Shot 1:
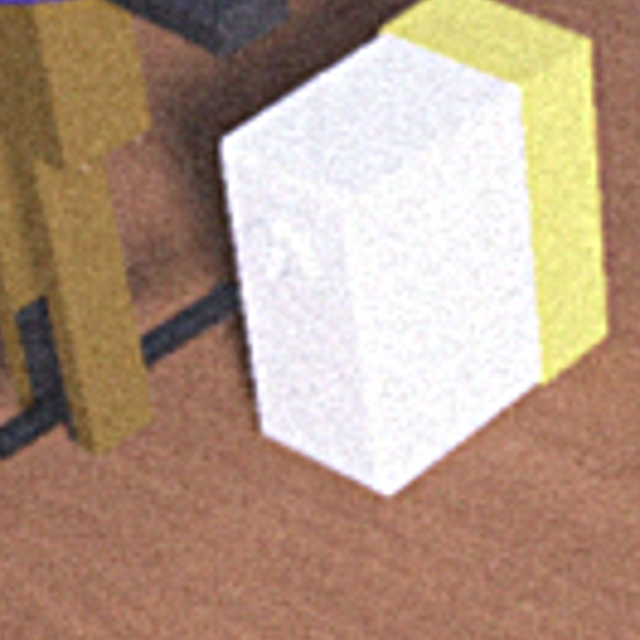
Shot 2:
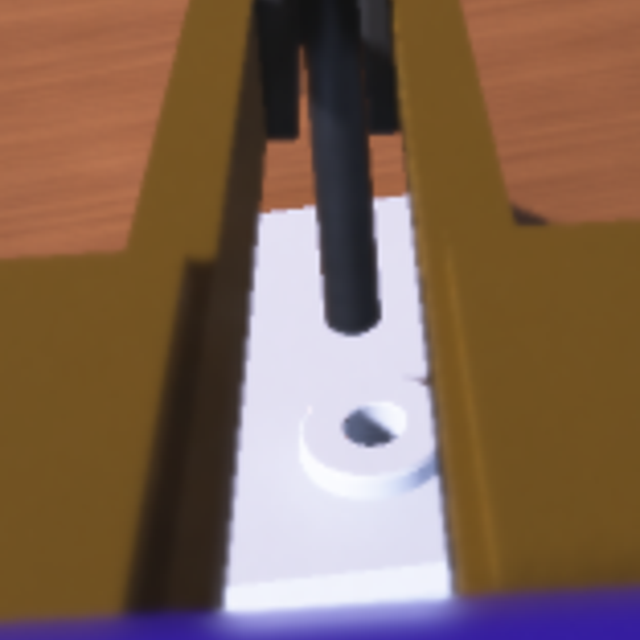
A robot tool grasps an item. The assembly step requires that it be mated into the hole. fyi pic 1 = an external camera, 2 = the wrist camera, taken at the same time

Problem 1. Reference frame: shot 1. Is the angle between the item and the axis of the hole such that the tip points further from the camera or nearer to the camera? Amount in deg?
nearer, 4 degrees
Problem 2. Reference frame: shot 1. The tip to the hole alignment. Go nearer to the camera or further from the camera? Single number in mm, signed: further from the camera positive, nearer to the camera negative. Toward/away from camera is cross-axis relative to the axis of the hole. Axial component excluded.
0.2
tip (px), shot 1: (235, 294)
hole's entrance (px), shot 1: (276, 261)
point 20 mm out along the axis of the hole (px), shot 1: (195, 317)
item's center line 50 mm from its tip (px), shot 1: (6, 440)
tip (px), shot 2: (353, 324)
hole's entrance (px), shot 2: (374, 423)
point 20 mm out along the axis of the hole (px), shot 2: (346, 240)
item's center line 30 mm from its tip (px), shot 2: (331, 25)
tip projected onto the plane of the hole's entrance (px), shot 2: (368, 422)
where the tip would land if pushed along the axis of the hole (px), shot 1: (279, 263)
